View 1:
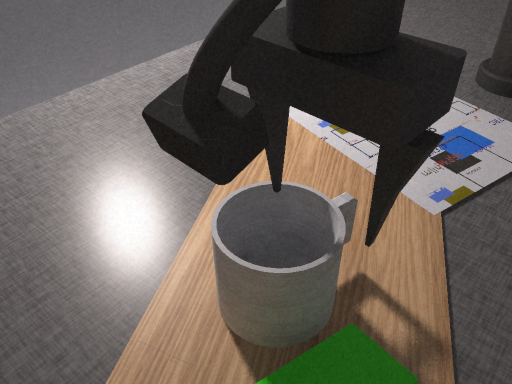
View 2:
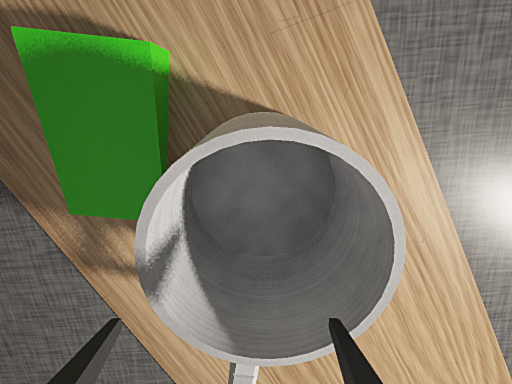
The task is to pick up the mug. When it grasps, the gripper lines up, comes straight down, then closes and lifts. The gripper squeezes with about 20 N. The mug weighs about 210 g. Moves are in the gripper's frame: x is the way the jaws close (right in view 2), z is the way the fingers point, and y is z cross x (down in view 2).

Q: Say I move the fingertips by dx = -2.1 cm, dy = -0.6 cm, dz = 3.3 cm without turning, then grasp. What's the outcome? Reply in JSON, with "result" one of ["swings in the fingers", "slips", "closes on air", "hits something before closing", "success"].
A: {"result": "success"}
